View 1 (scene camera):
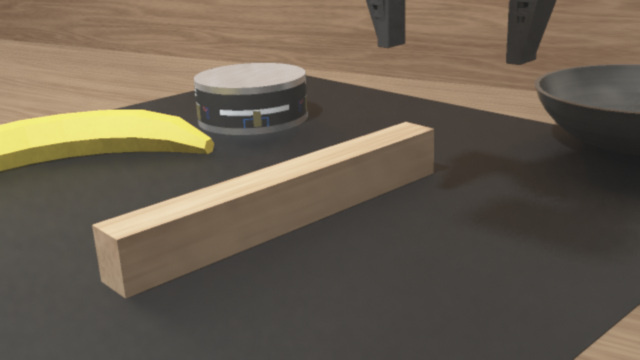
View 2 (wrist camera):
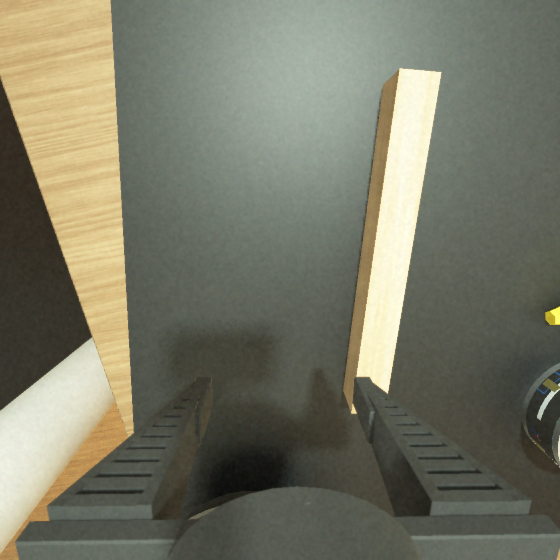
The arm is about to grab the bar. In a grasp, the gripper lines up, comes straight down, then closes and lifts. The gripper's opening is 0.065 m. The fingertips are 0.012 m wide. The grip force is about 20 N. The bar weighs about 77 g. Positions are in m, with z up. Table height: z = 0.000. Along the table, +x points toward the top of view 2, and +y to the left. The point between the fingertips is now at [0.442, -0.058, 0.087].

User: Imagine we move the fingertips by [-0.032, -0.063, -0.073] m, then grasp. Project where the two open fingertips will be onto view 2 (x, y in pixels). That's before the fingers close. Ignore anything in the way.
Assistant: [323, 372] and [416, 372]

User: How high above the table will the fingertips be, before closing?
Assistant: 0.014 m

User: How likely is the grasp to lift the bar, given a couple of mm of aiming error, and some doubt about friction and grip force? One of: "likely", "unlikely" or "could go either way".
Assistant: likely

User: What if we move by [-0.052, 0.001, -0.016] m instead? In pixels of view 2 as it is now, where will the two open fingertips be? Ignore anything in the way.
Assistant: [219, 460] and [339, 459]

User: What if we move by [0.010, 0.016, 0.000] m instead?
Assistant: [176, 371] and [319, 370]

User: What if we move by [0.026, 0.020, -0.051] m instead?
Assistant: [190, 303] and [302, 303]

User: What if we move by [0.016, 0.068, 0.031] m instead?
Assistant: [6, 400] and [188, 400]
